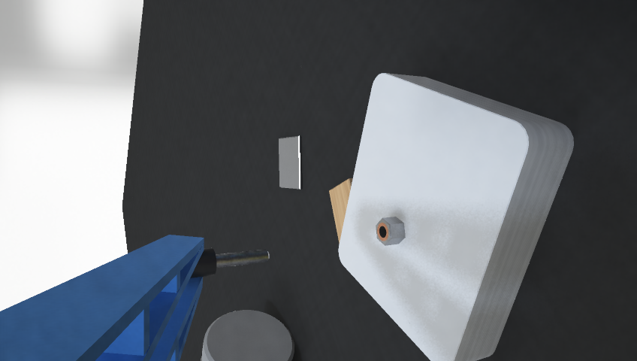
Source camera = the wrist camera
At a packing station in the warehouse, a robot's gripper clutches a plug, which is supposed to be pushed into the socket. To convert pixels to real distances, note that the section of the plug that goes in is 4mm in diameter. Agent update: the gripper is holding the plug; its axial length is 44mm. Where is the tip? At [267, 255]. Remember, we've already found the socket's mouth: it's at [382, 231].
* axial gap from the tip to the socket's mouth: 53.3 mm
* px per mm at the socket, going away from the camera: 1.5
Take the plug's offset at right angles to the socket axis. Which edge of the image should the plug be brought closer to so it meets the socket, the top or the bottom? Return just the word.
top
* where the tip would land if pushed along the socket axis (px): [399, 238]
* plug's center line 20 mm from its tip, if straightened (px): [205, 263]
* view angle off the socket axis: 54°
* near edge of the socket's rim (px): [386, 231]
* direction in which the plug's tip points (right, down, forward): [0.86, -0.02, 0.51]
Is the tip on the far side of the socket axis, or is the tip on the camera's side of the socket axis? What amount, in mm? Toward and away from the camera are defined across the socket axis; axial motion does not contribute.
camera's side, 9.6 mm
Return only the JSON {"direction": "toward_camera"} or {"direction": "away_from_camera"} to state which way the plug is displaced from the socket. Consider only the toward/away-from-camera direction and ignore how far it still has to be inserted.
{"direction": "toward_camera"}
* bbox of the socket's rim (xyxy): [379, 226, 386, 237]
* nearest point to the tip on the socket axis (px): [255, 246]
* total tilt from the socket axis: 2°
